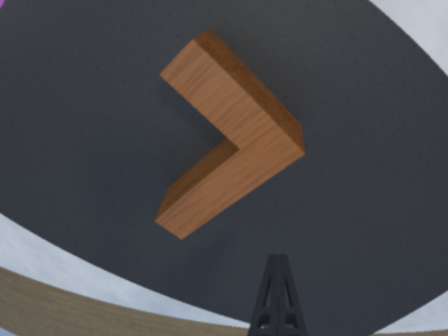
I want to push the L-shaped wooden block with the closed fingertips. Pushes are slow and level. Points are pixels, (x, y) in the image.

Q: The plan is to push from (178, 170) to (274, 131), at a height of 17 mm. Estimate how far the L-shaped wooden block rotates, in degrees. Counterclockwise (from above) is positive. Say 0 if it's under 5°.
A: 0
